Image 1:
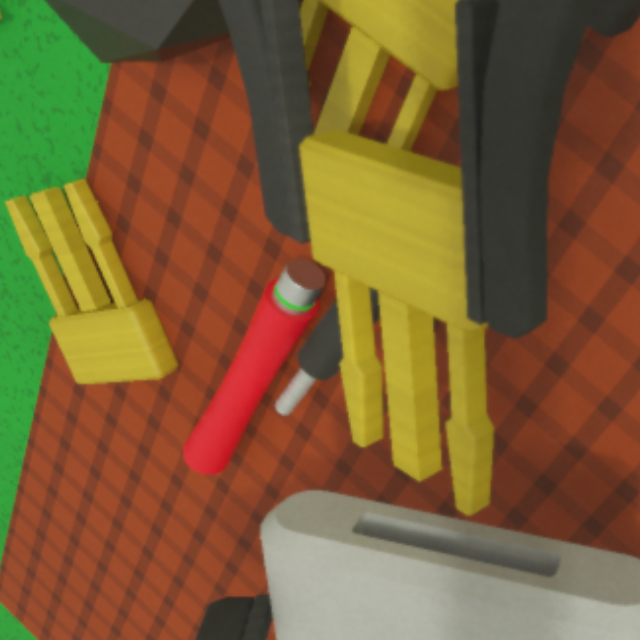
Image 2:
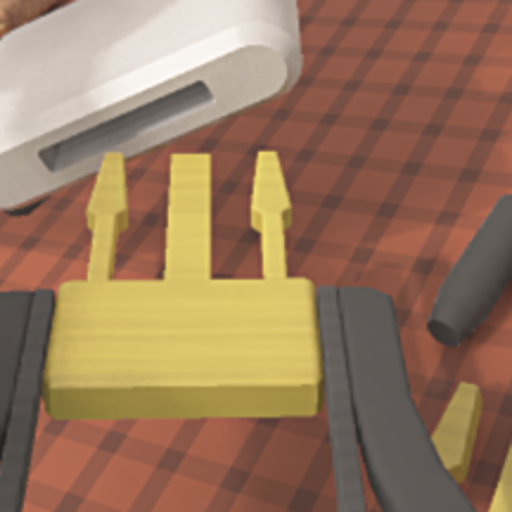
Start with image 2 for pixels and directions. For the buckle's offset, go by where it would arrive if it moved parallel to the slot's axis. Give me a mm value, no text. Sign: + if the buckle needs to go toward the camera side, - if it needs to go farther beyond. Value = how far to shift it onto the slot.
1.3
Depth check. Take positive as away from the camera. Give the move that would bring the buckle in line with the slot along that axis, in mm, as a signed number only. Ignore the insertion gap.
-1.3
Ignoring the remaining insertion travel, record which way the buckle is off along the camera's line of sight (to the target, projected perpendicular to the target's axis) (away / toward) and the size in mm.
Away, 1.3 mm
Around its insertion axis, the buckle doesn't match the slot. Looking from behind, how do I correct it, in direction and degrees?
Counter-clockwise by 27.4°
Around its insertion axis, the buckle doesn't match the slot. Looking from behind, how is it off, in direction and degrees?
Clockwise by 27.4°
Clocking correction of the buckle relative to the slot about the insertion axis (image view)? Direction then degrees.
CCW 27.4 deg
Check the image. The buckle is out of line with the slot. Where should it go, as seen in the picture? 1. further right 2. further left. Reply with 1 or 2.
2
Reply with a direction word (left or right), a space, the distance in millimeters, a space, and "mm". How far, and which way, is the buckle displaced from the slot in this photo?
right 10.7 mm
